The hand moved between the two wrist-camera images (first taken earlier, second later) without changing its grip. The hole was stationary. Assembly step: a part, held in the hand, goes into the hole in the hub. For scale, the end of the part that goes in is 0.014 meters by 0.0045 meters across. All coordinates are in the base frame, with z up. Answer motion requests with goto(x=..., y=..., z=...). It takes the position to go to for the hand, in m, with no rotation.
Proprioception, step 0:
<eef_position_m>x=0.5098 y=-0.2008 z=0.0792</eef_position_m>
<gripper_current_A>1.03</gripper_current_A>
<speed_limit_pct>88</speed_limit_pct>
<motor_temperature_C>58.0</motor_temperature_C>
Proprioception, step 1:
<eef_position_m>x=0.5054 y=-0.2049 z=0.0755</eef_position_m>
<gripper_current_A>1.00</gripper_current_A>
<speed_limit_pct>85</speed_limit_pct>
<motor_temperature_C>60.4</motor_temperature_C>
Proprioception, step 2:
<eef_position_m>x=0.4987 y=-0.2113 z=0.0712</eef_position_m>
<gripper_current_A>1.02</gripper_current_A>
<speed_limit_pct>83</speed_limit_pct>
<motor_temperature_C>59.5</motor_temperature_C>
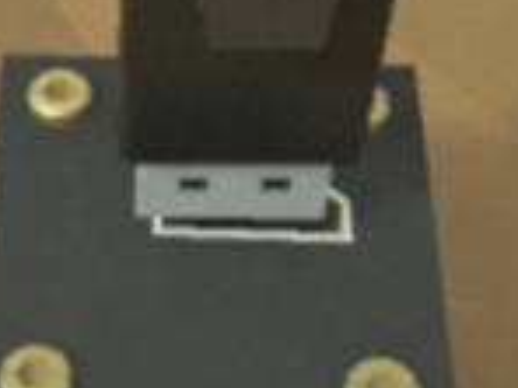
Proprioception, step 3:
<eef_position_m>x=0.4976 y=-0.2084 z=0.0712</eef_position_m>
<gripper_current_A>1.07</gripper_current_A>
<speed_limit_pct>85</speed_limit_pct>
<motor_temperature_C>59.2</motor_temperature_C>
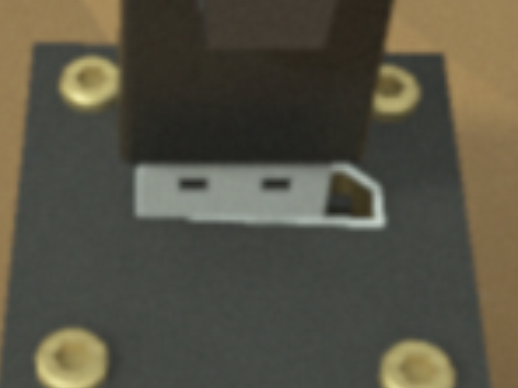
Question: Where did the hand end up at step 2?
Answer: x=0.4987 y=-0.2113 z=0.0712
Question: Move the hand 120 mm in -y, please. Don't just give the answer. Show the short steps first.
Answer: Now at x=0.4976 y=-0.2084 z=0.0712
Move by x=0.0000 y=-0.1200 z=0.0000
x: 0.4976 + 0.0000 = 0.4976
y: -0.2084 - 0.1200 = -0.3284
z: 0.0712 + 0.0000 = 0.0712
Final answer: goto(x=0.4976, y=-0.3284, z=0.0712)
